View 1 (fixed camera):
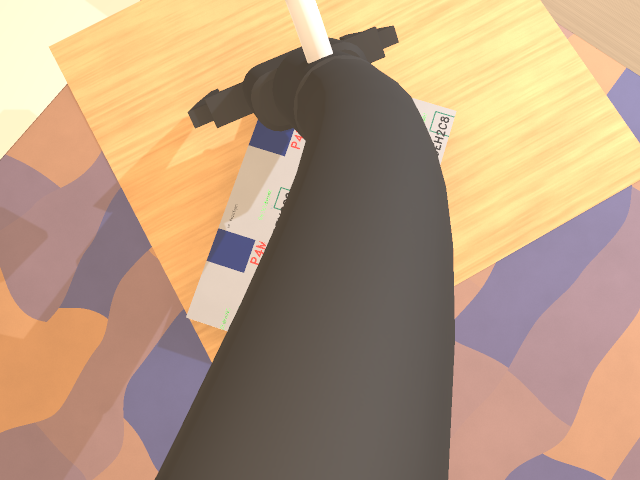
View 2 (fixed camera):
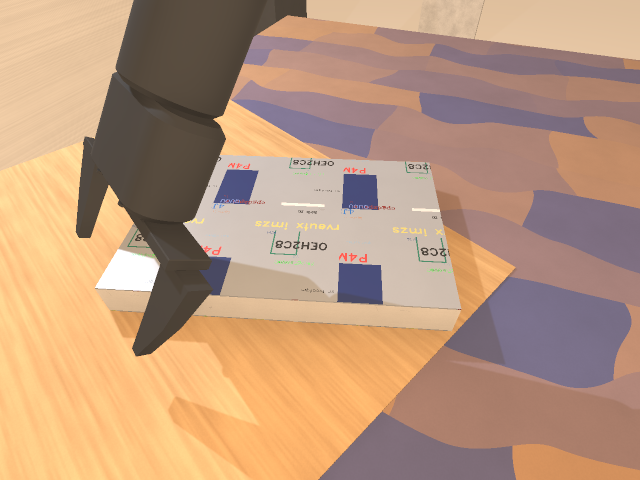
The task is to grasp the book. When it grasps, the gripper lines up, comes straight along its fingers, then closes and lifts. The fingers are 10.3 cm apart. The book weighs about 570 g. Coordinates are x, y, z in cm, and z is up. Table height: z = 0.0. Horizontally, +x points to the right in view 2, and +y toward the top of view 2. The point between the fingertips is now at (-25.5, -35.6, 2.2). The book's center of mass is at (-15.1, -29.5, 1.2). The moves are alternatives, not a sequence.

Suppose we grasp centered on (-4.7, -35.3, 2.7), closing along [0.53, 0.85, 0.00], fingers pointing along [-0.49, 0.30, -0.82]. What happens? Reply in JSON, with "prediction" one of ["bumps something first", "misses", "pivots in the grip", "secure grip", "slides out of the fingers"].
{"prediction": "misses"}

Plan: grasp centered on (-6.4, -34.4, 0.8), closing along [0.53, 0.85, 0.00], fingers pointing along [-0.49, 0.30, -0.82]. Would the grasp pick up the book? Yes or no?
No

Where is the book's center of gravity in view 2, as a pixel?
(290, 227)
